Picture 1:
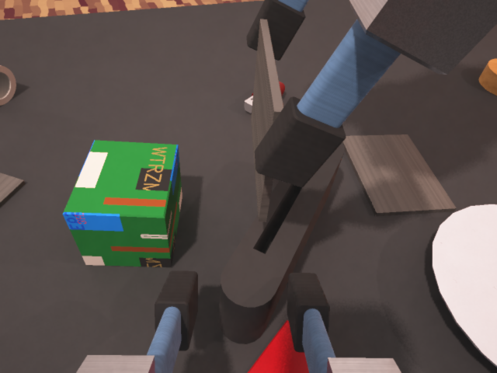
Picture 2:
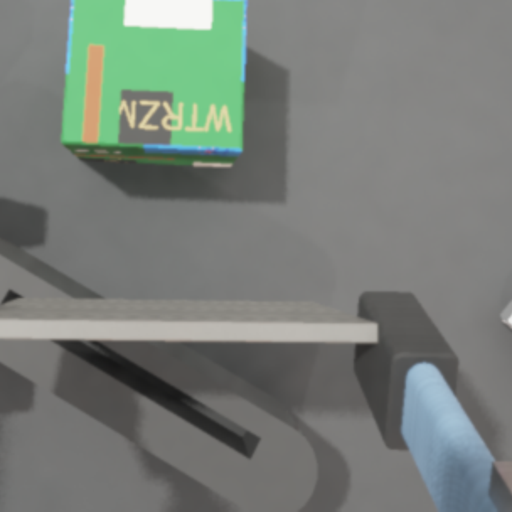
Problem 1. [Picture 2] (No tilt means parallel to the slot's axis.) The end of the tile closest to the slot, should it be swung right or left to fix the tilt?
It should be swung right.
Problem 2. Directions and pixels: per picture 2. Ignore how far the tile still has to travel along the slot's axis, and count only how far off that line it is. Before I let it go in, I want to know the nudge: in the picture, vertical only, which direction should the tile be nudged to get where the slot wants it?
Down
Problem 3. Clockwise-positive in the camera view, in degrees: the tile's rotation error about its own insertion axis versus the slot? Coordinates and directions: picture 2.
-28.7°
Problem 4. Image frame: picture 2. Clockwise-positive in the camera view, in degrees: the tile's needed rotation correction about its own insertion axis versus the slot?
28.7°
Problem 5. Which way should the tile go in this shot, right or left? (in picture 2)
It should go left.
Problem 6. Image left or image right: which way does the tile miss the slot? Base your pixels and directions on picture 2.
Image right
